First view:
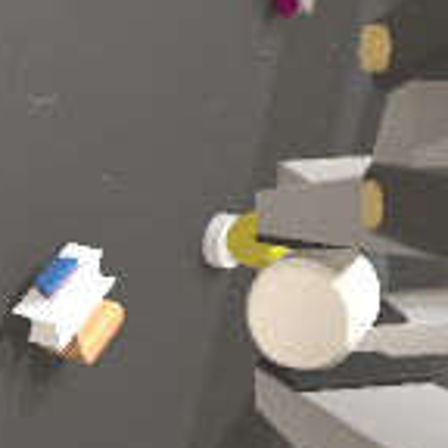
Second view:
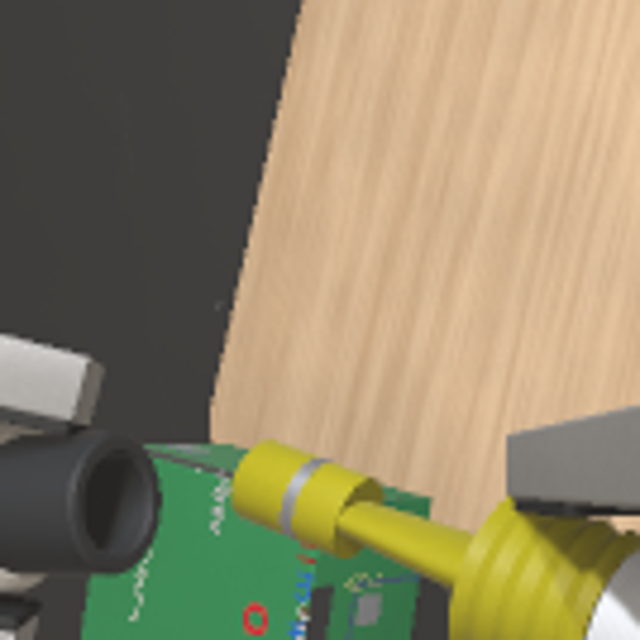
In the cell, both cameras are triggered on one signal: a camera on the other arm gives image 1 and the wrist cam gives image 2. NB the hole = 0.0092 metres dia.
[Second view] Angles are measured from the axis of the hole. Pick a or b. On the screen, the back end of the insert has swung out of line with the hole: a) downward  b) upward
a
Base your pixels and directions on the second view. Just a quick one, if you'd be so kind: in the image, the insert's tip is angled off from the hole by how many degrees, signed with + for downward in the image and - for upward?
-20°
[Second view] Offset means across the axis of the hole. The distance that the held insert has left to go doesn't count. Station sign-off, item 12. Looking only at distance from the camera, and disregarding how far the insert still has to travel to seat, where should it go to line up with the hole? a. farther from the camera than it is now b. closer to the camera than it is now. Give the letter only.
b
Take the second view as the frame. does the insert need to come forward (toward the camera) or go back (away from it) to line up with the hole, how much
forward, 18.0 mm
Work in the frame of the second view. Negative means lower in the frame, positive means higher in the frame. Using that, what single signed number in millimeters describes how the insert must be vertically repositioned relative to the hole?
-2.3 mm
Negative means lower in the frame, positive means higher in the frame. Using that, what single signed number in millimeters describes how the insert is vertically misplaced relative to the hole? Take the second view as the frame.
+2.3 mm
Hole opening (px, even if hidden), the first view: (349, 270)
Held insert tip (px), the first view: (249, 239)
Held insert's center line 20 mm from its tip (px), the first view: (285, 249)
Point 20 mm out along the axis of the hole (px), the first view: (382, 239)
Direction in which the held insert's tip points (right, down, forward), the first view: [-0.22, -0.23, -0.95]
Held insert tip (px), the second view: (256, 477)
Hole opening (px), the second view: (119, 503)
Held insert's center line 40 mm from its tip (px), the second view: (597, 614)
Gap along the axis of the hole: 2.7 mm
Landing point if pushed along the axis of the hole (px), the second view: (234, 478)
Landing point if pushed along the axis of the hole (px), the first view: (243, 243)
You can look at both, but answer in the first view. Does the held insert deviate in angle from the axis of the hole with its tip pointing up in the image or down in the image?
Up
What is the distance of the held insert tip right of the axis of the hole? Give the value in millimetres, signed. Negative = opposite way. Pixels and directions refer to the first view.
-17.9
